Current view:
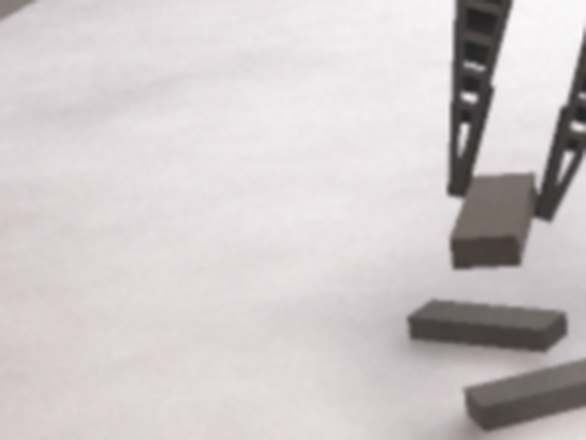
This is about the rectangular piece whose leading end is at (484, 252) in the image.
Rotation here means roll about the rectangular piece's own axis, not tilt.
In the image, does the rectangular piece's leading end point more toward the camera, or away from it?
toward

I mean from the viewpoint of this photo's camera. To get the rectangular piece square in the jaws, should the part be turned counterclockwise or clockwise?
clockwise

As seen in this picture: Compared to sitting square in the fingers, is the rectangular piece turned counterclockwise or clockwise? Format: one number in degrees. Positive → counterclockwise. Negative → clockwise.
19.7

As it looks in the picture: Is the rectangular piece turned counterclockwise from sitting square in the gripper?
yes
